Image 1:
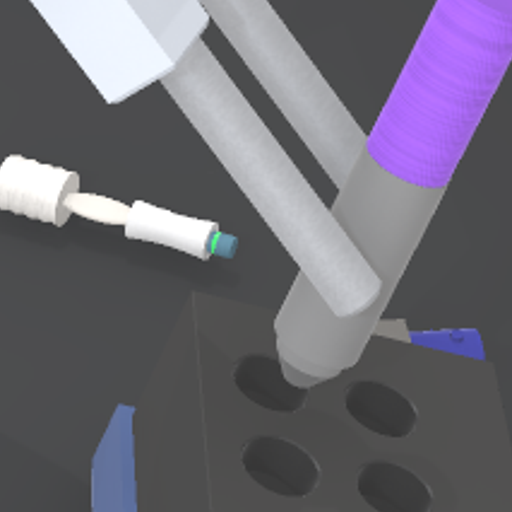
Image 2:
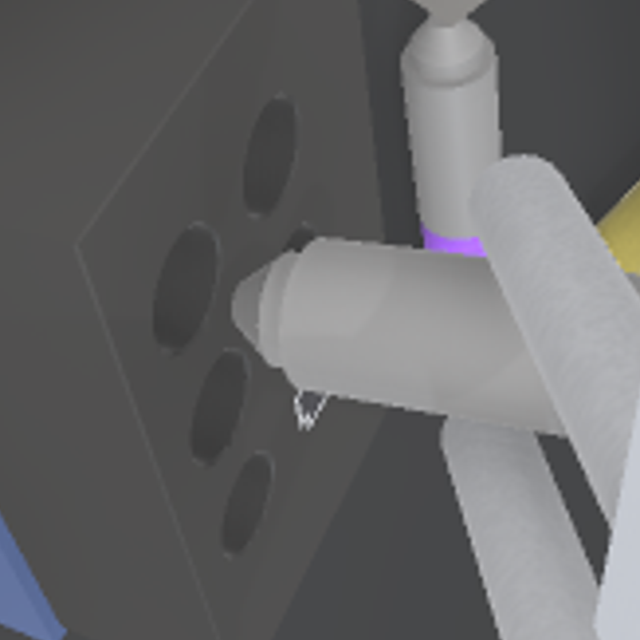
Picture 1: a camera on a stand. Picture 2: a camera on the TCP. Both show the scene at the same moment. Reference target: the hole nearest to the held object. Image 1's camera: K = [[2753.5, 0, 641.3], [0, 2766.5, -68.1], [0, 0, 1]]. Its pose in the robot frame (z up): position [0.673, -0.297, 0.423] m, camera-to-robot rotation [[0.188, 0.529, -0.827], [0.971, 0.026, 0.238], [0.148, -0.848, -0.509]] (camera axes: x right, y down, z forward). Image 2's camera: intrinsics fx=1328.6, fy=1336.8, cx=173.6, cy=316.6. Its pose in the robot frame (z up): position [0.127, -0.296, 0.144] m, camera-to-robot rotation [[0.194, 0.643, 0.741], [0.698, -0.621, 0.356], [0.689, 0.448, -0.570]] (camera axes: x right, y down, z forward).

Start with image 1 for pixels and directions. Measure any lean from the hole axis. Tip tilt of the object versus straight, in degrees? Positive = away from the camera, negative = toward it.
-7°

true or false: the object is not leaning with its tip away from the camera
true

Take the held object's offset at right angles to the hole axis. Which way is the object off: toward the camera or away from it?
Toward the camera, 3 mm.

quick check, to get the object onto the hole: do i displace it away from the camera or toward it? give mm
away from the camera, 3 mm
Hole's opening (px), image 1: (271, 382)
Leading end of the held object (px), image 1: (296, 378)
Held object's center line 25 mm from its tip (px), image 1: (348, 278)
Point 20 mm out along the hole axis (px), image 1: (308, 308)
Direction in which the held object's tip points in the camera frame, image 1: [-0.44, 0.84, 0.30]
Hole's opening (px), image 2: (188, 289)
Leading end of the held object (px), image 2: (243, 303)
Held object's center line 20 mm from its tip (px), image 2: (394, 325)
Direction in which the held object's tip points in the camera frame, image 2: [-0.86, -0.13, 0.50]
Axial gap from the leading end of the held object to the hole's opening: 5 mm
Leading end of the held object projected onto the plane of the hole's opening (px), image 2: (205, 293)
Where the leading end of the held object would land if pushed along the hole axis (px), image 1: (286, 398)

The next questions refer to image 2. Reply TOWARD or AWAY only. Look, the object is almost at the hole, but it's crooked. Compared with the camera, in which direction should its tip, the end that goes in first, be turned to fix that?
TOWARD
